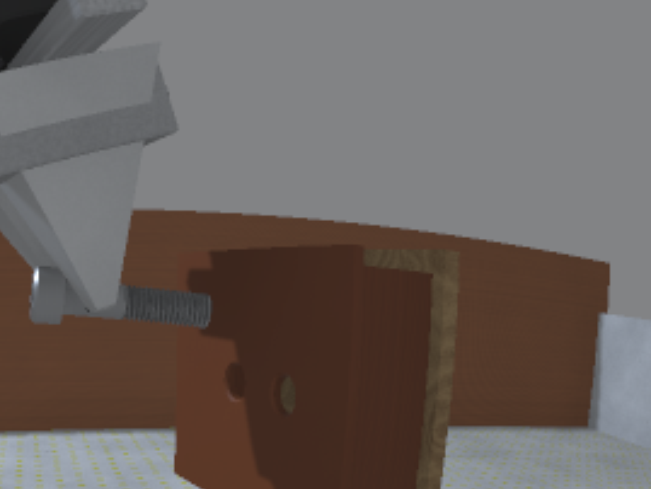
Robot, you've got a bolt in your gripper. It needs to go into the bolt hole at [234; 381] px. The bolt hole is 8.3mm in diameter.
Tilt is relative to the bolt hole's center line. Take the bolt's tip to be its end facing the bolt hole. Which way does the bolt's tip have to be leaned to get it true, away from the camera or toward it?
Away
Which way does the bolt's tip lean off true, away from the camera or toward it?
Toward
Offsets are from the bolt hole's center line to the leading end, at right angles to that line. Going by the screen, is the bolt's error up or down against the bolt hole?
The error is up on the screen.
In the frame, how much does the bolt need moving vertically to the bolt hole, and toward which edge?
16.2 mm, toward the bottom edge
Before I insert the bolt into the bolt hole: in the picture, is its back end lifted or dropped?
Lifted
